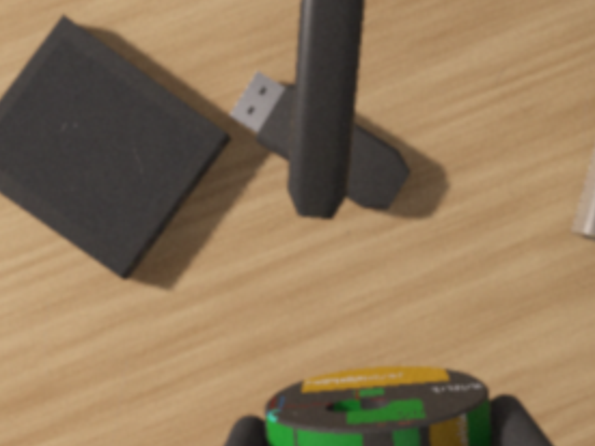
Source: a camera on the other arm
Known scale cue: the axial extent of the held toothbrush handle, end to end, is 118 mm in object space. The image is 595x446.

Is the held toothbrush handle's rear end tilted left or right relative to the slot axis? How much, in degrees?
10° right

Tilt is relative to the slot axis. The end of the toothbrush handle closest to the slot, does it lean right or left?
It leans left.

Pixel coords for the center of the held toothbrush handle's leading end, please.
[315, 216]

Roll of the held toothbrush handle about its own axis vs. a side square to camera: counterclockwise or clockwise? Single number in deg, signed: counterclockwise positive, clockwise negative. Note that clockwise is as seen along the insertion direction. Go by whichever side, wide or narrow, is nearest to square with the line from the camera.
-3

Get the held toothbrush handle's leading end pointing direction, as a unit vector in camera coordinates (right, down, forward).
[-0.11, 0.96, 0.26]

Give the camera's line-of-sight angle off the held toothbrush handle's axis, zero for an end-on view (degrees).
80

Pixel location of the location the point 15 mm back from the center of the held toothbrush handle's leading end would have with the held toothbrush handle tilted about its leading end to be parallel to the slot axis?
[307, 122]

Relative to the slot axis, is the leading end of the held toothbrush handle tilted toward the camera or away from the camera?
Away

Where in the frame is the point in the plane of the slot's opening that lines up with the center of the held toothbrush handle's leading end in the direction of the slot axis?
[331, 407]

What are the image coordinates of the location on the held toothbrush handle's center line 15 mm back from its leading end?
[323, 123]

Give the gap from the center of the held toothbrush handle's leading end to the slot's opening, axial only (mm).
32.4

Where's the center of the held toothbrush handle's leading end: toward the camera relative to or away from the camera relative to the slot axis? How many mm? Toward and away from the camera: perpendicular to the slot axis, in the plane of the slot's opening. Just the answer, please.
0.1 mm toward

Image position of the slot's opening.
[357, 405]

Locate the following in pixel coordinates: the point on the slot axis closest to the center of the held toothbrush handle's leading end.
[342, 214]

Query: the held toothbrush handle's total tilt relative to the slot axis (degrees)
11
